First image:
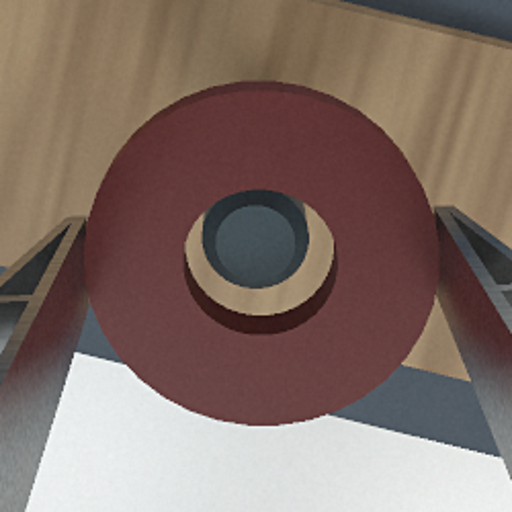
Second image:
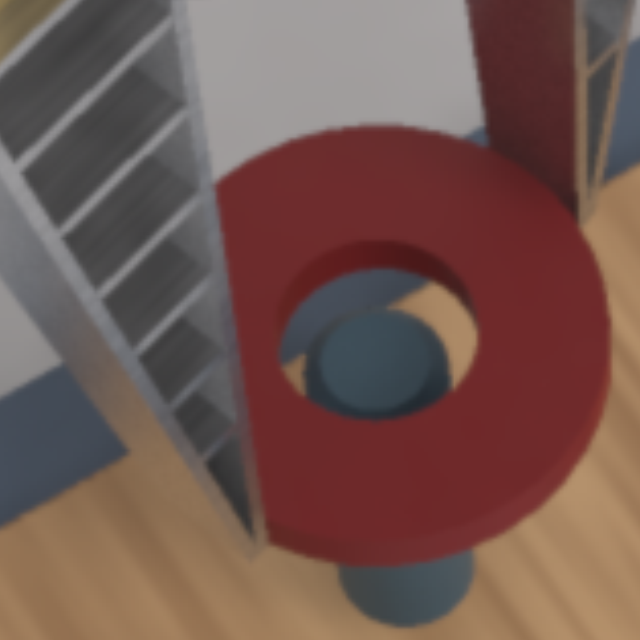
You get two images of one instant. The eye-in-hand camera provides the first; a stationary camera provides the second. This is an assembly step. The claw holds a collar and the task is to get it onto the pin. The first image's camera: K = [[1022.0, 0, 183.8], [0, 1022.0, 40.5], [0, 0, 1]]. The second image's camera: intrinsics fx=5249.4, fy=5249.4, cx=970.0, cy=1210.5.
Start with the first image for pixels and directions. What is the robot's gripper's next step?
It's lined up and straight, so push it straight on.
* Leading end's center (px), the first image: [259, 246]
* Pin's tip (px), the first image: [255, 243]
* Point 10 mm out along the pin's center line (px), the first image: [256, 272]
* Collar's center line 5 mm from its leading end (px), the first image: [259, 260]
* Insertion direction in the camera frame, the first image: [0.06, -0.18, 0.98]
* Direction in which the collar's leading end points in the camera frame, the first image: [0.06, -0.18, 0.98]
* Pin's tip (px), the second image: [375, 362]
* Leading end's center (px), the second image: [380, 358]
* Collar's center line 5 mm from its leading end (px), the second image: [376, 334]
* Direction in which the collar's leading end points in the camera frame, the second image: [-0.04, 0.33, 0.94]
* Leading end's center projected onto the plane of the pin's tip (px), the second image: [380, 360]
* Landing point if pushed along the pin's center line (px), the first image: [259, 245]
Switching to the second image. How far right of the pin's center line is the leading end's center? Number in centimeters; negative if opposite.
0.1
